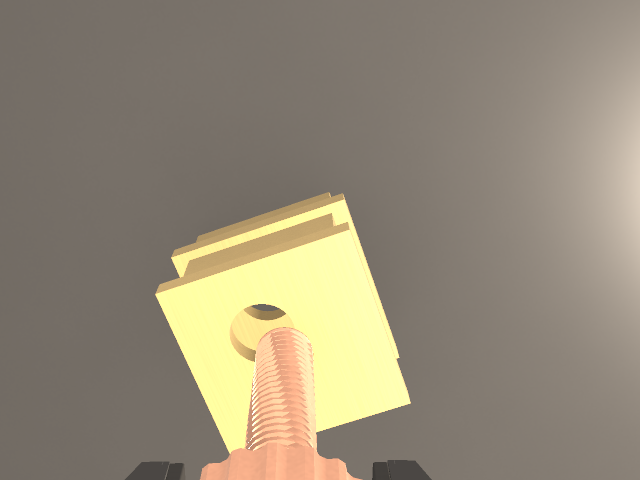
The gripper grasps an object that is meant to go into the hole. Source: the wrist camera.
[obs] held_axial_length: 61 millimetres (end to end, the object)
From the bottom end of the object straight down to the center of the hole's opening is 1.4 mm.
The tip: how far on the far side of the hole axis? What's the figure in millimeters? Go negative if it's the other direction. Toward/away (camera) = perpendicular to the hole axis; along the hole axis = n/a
3.0
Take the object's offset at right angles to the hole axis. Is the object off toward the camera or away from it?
away
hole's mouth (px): [262, 333]
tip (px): [284, 351]
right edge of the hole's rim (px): [295, 335]
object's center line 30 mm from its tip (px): [281, 439]
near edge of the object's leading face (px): [286, 326]
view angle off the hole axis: 28°
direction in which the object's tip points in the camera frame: [-0.02, -0.35, 0.94]
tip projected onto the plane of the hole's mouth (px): [284, 348]
